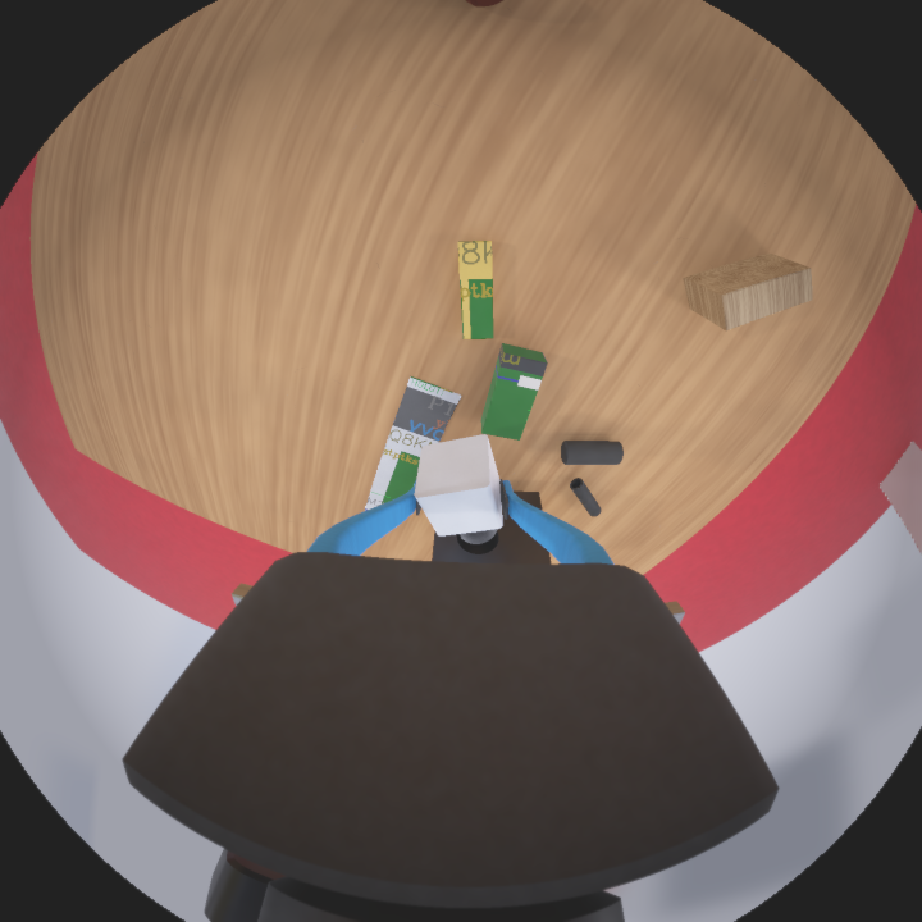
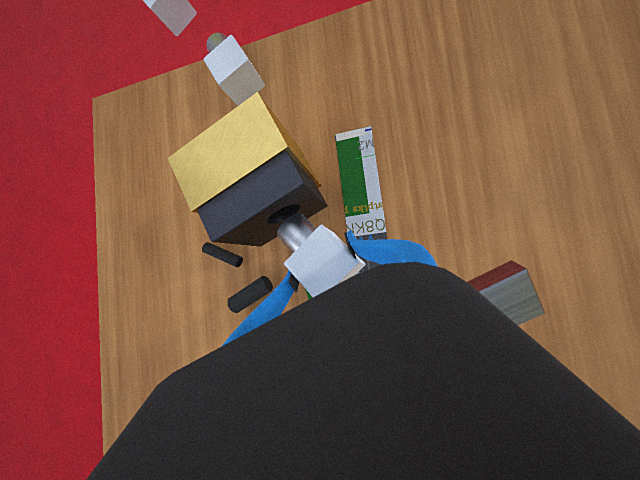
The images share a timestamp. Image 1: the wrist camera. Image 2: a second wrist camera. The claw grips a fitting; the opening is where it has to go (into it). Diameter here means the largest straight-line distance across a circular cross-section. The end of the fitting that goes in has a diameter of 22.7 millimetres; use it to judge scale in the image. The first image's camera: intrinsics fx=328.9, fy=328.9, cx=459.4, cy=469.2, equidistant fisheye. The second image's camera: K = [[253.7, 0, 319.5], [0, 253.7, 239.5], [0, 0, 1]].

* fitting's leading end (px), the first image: (478, 527)
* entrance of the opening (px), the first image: (477, 536)
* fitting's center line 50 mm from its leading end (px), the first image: (454, 468)
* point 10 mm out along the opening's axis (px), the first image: (479, 526)
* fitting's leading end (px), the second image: (289, 225)
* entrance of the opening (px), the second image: (283, 214)
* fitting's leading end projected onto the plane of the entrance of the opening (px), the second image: (284, 214)
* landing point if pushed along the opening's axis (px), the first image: (477, 536)
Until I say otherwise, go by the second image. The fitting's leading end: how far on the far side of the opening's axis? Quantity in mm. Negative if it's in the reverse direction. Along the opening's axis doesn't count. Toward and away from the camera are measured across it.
0.0
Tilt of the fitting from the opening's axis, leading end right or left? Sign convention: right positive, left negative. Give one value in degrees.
-15
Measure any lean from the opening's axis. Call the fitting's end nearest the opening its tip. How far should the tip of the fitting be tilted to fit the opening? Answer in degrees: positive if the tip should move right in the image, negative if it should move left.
+15°
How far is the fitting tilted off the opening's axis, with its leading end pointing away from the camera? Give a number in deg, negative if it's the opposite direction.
9
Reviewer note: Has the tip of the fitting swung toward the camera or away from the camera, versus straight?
The tip has swung 9° away from the camera.
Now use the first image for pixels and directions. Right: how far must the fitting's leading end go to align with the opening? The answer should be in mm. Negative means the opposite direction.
0.0
